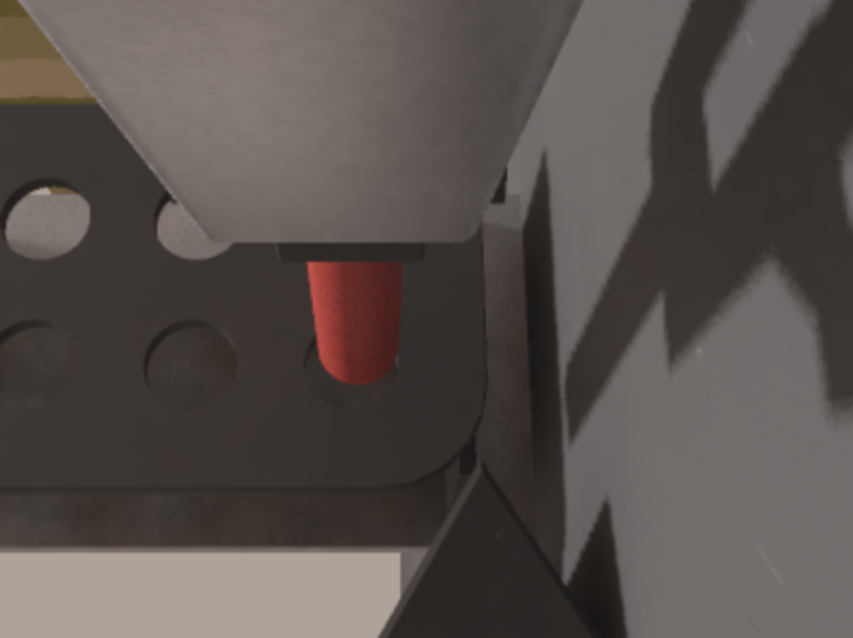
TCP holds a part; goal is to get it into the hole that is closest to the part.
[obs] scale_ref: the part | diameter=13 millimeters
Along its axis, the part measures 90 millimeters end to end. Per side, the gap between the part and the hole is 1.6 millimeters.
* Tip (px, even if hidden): (358, 349)
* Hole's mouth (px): (351, 364)
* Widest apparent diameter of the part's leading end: 62 px
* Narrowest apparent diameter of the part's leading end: 58 px
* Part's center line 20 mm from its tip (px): (357, 306)
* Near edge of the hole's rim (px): (353, 409)
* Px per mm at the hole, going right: 5.8
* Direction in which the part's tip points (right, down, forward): [0.00, 0.35, 0.94]
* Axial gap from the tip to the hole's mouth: 9 mm
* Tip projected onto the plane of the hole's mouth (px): (359, 367)
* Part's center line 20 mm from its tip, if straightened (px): (357, 305)
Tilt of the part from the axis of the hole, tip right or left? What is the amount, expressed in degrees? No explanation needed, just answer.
0°
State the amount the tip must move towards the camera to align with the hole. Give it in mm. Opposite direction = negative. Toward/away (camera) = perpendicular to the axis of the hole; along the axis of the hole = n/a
-1
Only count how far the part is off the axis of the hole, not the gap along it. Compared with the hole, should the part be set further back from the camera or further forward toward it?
Further back
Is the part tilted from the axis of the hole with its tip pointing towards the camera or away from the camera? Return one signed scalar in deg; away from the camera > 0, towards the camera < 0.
0
